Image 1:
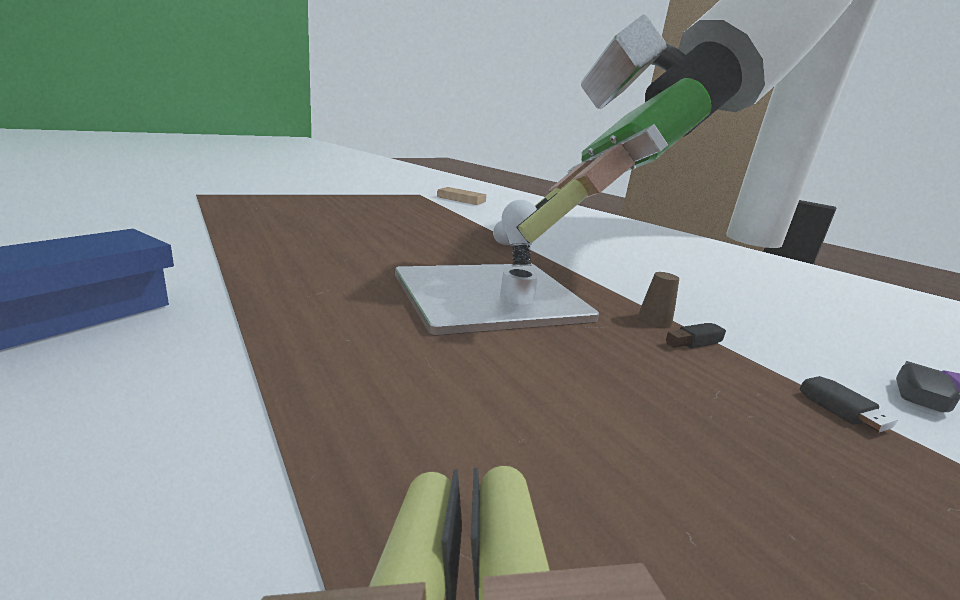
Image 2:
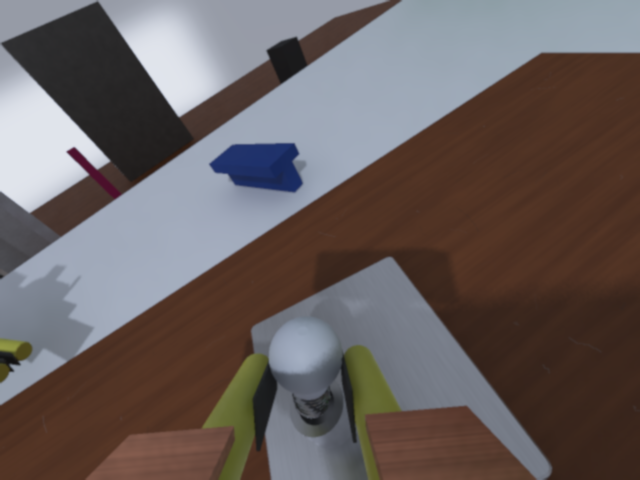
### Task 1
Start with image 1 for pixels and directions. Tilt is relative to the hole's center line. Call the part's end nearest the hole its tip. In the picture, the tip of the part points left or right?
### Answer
right
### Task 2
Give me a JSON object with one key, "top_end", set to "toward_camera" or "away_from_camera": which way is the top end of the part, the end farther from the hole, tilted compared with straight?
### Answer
{"top_end": "away_from_camera"}
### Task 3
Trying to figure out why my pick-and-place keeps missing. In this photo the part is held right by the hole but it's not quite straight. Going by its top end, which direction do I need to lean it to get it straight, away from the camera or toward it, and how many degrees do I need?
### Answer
Toward the camera, 16°
